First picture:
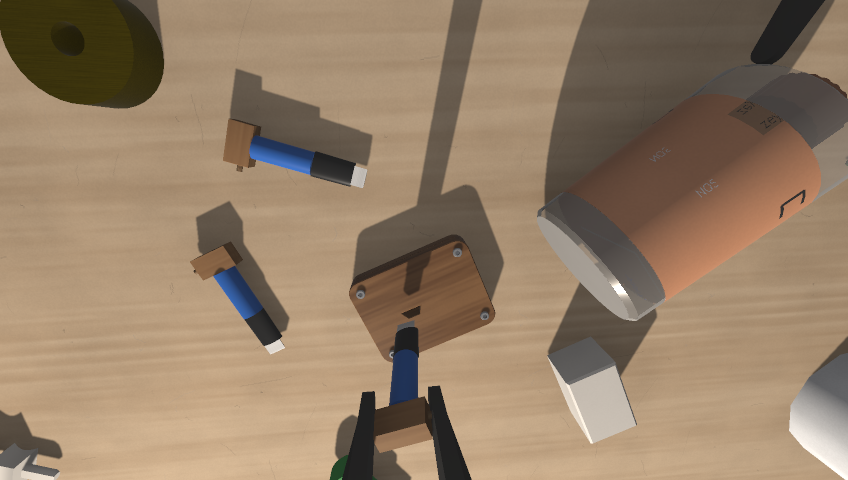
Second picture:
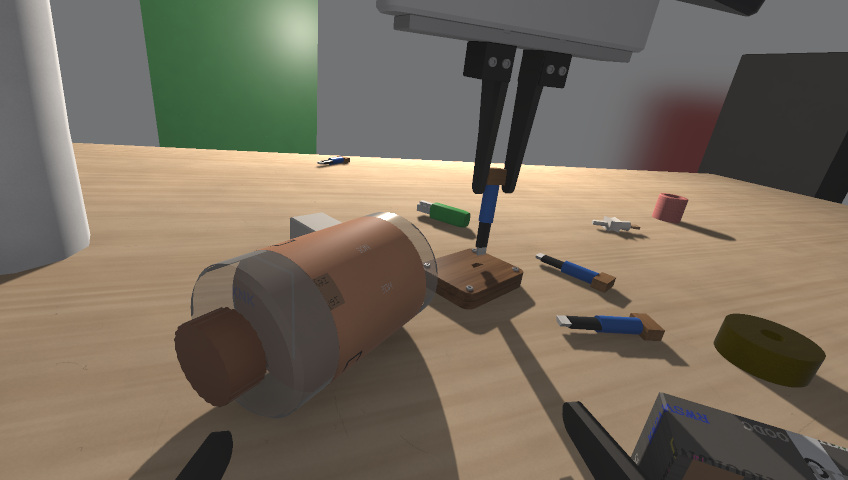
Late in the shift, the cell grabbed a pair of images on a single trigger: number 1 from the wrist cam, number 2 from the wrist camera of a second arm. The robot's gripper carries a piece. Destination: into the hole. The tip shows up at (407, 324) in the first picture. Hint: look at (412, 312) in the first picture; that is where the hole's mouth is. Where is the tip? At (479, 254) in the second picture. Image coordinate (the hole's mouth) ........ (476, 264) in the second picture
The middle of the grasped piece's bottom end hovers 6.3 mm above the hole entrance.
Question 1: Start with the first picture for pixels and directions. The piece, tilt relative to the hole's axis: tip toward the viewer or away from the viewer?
toward
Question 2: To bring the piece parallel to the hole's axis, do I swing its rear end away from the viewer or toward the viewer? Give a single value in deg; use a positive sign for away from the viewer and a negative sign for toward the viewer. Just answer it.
-5
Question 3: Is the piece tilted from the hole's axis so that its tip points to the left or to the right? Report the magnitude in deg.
3 degrees right
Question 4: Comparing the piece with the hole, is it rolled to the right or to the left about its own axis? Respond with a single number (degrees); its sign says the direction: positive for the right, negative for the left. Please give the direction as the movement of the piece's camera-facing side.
5
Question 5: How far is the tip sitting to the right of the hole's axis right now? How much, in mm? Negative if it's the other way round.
-2.8
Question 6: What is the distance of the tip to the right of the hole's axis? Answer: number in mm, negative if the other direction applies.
-2.8
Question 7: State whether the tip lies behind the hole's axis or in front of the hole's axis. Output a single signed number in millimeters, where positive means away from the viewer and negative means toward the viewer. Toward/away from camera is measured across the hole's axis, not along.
2.5
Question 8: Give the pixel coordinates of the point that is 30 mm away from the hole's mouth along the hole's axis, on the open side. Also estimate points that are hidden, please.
(415, 351)
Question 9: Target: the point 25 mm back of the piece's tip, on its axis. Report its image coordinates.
(405, 364)
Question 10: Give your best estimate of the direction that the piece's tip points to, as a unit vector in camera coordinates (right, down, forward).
[-0.02, -0.36, 0.93]
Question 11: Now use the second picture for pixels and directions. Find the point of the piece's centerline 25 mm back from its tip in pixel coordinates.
(486, 216)
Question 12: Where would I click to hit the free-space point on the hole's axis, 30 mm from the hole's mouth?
(484, 221)
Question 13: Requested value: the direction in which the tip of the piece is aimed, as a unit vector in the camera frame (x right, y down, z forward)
[-0.13, 0.95, 0.28]
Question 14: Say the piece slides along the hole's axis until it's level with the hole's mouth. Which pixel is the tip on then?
(478, 263)
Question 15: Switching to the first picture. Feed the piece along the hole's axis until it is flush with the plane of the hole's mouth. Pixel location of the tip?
(406, 317)
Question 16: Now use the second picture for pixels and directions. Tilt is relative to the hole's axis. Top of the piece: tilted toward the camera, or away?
Away
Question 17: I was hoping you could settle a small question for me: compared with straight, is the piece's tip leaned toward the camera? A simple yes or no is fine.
Yes
